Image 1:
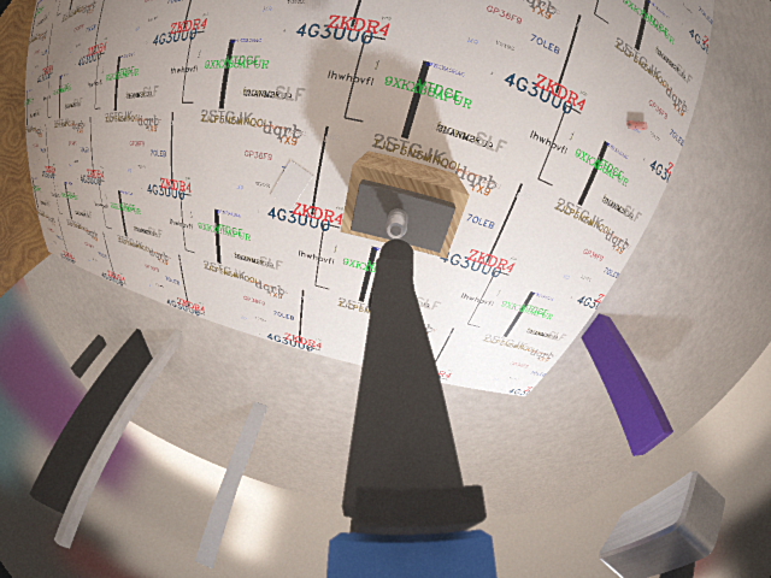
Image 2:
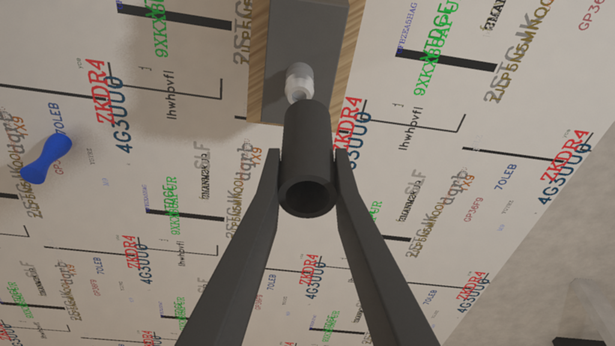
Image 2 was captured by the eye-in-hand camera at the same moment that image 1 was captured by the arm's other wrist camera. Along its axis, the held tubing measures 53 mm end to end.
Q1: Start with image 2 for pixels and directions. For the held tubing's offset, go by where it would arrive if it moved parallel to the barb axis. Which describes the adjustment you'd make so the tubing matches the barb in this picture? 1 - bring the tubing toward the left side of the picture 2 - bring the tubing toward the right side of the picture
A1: 1
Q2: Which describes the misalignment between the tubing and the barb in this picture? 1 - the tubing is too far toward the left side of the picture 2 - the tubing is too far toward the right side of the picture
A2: 2
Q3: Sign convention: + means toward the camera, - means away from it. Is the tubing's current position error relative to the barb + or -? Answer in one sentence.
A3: The error is +.
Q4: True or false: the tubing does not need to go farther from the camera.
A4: False
